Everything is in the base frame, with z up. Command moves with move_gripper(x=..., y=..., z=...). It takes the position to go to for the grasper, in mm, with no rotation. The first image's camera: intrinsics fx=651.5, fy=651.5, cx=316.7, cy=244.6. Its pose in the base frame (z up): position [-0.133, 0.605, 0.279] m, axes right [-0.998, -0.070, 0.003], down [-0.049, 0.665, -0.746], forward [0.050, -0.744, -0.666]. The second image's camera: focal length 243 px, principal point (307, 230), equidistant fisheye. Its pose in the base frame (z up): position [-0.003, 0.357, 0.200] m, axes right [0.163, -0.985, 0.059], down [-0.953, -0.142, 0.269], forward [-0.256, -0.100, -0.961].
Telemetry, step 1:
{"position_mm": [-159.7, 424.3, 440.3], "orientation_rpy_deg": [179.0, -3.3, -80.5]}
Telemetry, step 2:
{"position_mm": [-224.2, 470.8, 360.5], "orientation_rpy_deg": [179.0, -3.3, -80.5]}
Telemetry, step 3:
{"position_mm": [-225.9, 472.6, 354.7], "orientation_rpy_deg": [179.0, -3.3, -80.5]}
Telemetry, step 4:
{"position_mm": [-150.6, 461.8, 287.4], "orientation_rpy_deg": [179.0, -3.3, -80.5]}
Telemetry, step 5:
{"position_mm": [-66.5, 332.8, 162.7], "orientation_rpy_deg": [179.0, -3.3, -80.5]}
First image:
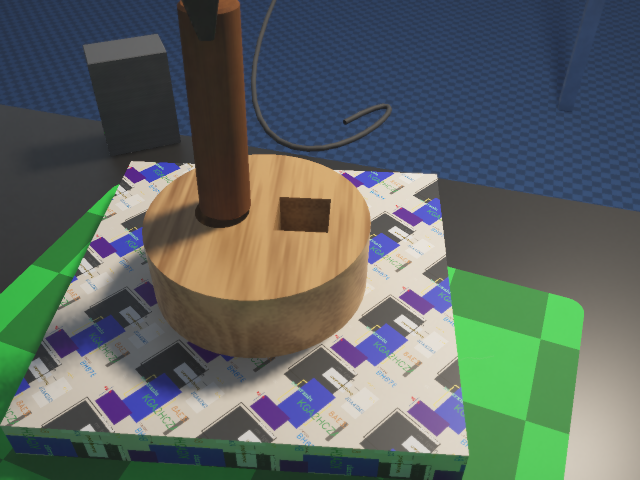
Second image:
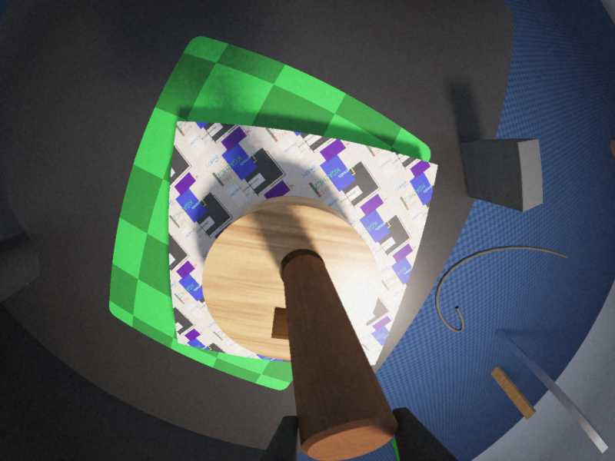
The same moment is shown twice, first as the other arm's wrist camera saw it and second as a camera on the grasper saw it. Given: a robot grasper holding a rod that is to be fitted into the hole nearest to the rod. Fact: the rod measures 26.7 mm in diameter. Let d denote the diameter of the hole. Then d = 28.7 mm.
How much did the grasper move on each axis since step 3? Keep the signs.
[159.4, -139.8, -192.0]
